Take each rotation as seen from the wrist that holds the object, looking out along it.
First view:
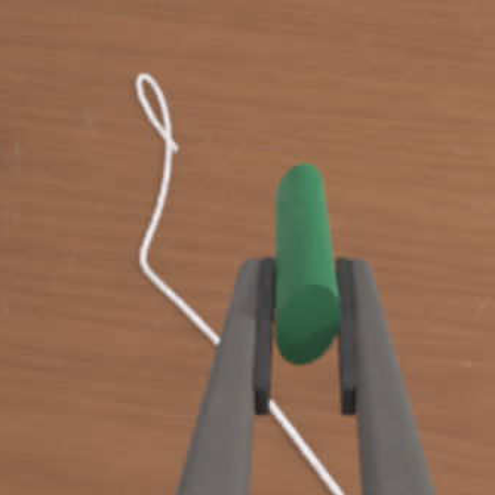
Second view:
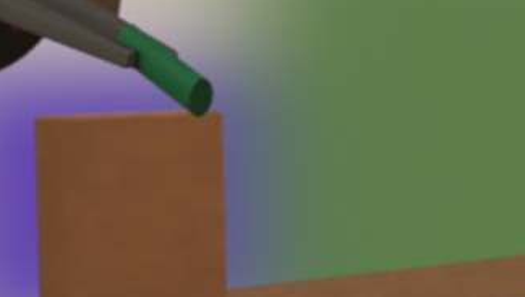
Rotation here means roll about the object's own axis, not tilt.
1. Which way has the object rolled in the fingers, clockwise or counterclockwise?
Clockwise
